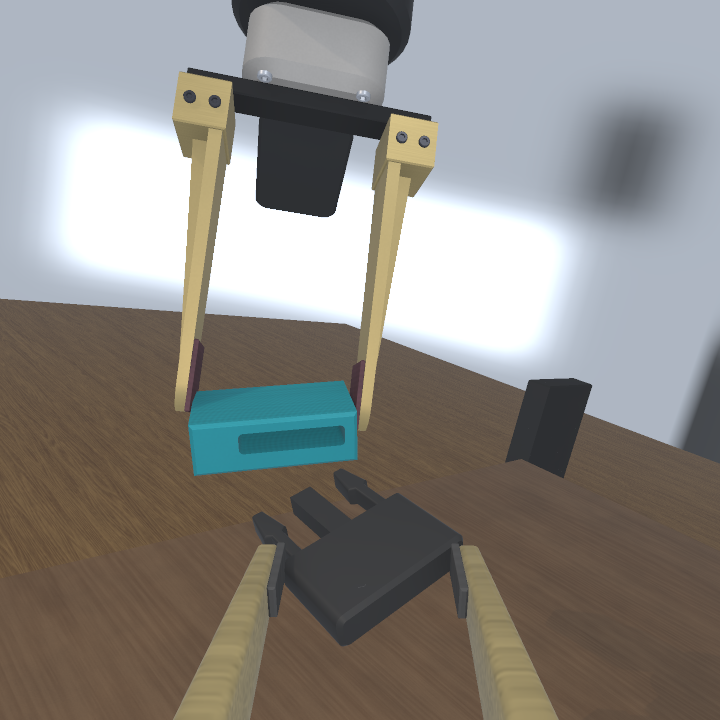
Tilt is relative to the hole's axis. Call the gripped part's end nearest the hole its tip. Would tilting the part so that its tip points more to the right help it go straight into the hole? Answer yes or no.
yes
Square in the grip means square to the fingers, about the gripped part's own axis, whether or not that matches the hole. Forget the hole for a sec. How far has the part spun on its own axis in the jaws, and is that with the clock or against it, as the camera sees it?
9 degrees against the clock
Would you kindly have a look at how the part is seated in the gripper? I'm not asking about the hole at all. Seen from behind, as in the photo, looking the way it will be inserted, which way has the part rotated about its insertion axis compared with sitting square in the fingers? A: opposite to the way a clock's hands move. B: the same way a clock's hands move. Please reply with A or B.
A
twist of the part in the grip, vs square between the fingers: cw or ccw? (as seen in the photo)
ccw
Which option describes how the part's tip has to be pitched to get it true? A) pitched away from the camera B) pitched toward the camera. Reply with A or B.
A
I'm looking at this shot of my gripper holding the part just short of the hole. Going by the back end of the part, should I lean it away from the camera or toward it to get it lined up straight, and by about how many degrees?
Toward the camera, 3°
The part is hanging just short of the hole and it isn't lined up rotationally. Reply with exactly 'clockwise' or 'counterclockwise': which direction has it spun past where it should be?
counterclockwise
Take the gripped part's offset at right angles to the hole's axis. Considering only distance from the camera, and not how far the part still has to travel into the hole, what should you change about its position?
Move it closer to the camera
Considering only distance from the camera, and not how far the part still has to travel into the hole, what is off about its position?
It is too far from the camera
